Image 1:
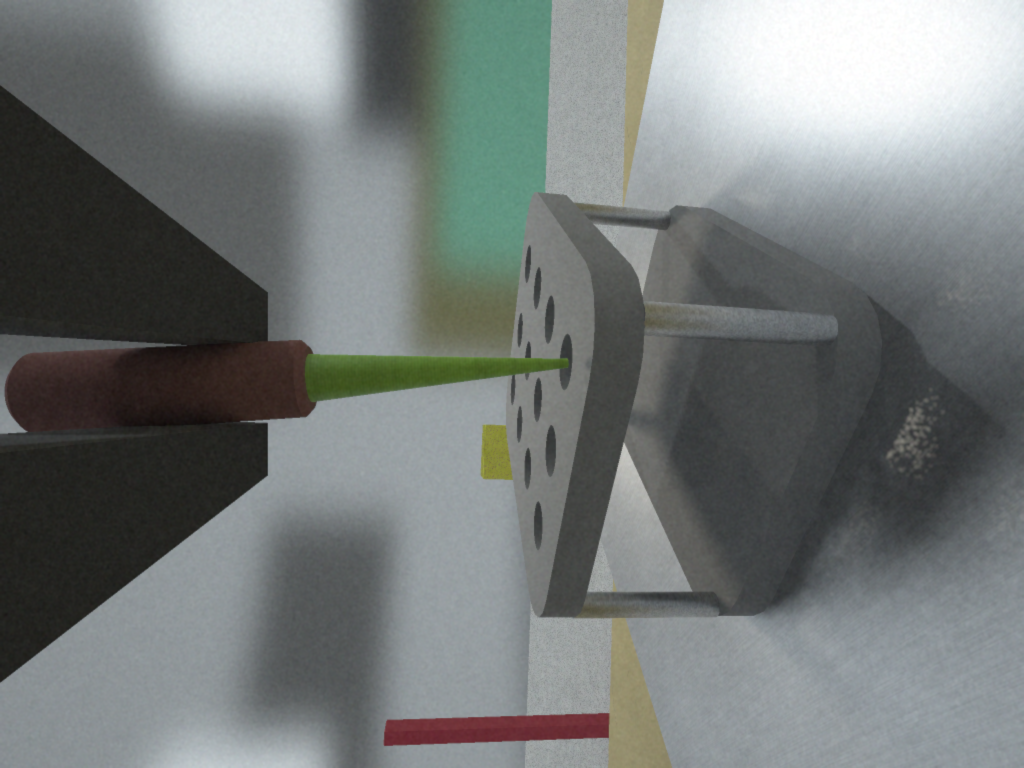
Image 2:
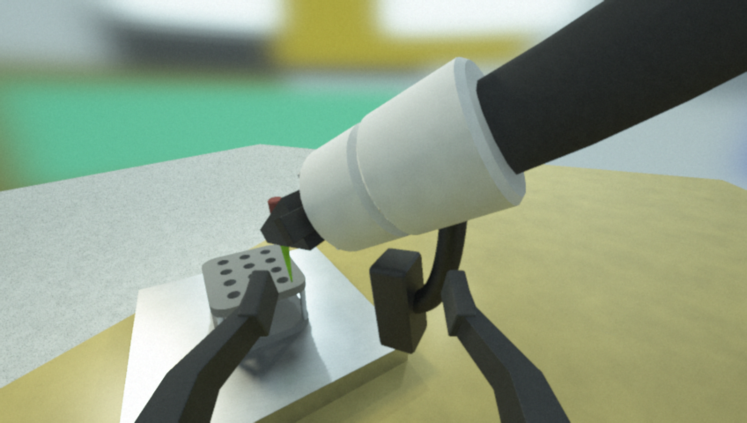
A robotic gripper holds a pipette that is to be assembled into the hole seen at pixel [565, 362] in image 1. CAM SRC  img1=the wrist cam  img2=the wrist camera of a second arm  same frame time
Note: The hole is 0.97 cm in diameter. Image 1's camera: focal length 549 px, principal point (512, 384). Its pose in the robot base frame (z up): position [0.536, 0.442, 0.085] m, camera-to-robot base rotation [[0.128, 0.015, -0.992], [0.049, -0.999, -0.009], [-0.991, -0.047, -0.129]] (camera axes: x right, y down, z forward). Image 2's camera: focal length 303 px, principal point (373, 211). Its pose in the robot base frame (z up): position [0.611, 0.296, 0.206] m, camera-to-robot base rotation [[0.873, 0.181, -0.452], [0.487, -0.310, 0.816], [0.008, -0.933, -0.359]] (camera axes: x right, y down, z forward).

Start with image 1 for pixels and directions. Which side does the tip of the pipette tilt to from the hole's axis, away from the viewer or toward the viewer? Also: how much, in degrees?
Away, 1 deg

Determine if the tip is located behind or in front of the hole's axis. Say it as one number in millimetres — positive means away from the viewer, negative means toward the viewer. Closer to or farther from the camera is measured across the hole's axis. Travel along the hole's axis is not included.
-11

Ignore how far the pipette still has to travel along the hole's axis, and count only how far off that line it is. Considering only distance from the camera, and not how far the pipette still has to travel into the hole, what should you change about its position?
Move it farther from the camera
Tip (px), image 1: (567, 363)
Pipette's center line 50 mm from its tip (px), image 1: (214, 383)
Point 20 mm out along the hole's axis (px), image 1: (447, 355)
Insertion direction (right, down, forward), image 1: [0.99, 0.05, 0.13]
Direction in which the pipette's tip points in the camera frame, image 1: [0.99, -0.06, 0.14]
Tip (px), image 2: (291, 281)
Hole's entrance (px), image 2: (282, 280)
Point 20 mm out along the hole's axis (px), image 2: (280, 258)
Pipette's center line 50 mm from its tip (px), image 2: (281, 227)
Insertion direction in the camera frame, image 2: [-0.01, 0.93, 0.36]
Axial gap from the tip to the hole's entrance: 2 mm
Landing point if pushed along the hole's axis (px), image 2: (292, 284)
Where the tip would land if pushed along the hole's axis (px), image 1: (581, 363)

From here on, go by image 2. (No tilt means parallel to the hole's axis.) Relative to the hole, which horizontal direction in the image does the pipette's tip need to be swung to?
Left
